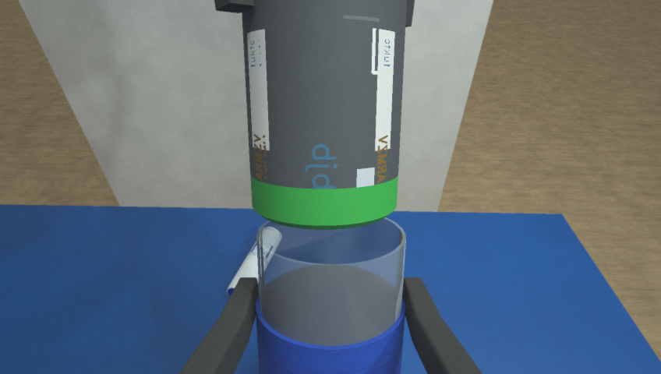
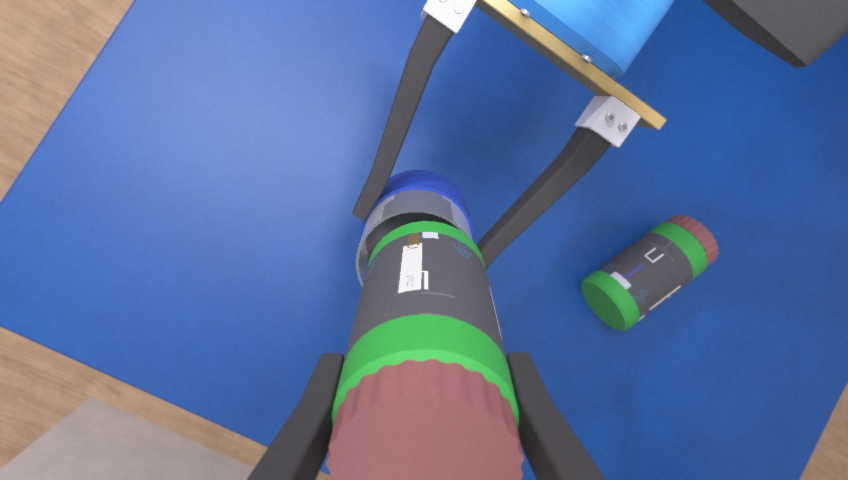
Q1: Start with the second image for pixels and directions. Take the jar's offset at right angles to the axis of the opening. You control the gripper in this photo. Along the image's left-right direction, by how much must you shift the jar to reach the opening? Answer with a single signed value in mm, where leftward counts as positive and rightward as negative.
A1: +4.5 mm
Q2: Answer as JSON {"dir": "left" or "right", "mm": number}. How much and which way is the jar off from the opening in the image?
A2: {"dir": "right", "mm": 4.5}
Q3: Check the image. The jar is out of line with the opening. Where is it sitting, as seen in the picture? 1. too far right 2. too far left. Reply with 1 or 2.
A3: 1
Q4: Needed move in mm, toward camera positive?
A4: -2.6 mm
